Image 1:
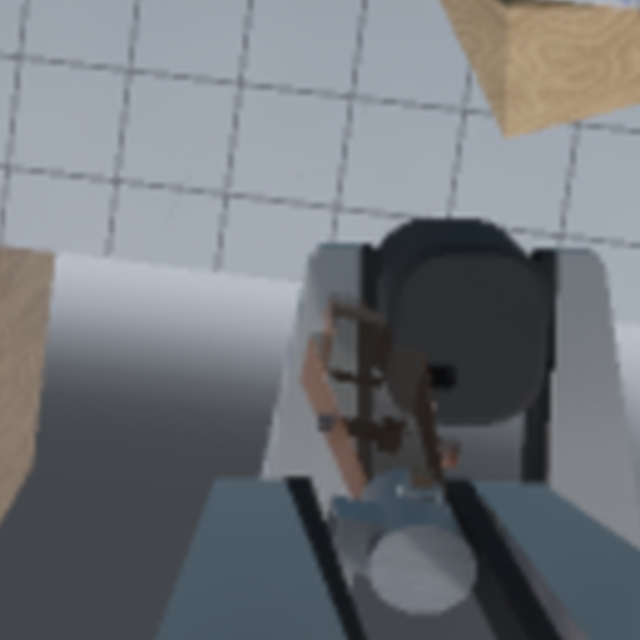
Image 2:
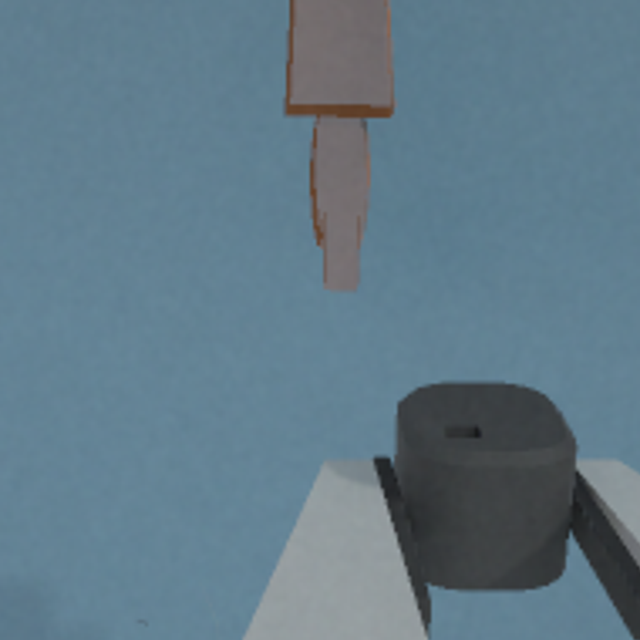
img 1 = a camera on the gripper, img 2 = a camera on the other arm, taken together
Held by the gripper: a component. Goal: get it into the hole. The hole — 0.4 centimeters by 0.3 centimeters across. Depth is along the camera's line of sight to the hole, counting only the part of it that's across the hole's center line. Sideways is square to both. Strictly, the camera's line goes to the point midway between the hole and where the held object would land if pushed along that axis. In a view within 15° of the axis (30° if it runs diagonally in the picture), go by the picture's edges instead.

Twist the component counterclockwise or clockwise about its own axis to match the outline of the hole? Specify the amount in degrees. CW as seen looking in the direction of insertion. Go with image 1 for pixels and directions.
Unclear from this view: somewhere between 3.0° counterclockwise and 34.0° counterclockwise. I'd look again from closer, or from another side.
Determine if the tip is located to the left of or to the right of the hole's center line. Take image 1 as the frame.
Left
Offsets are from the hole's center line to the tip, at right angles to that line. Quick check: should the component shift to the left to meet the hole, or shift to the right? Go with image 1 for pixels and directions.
It should shift to the right.
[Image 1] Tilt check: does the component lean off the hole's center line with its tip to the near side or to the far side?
Near side
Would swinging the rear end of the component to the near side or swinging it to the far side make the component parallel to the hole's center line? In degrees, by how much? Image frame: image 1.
Near side, 1.9°
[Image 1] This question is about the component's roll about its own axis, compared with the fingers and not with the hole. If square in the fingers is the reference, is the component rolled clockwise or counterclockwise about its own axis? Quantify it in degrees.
Can't tell exactly from this view: somewhere between 31.0° clockwise and 0.0°. I'd look again from closer, or from another side.
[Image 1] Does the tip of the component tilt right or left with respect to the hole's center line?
Right
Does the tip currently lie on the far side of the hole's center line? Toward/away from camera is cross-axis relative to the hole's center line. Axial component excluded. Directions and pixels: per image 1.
No
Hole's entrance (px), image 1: [438, 377]
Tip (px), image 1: [344, 308]
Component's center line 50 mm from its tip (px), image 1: [398, 487]
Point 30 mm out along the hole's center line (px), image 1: [488, 461]
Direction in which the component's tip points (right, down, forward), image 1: [0.03, -0.28, 0.96]
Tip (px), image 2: [340, 286]
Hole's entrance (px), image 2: [462, 431]
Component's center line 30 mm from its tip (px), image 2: [340, 10]
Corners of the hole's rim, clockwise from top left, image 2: [441, 426], [478, 426], [483, 437], [445, 437]
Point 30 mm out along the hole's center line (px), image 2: [479, 153]
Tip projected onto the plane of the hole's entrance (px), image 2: [338, 392]
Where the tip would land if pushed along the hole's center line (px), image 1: [331, 280]
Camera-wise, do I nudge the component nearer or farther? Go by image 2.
nearer
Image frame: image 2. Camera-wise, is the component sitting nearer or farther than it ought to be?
farther
